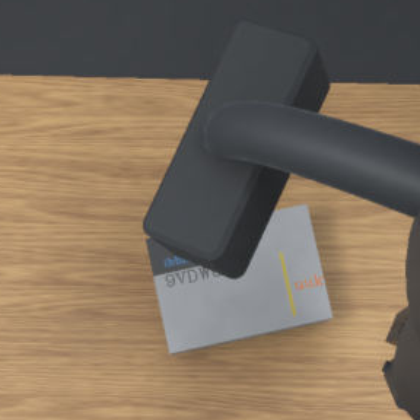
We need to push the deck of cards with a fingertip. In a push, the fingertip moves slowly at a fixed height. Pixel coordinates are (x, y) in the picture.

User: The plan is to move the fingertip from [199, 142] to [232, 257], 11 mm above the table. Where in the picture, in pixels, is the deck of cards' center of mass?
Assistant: [239, 280]

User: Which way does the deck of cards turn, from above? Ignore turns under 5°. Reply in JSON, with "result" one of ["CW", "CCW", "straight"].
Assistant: {"result": "straight"}
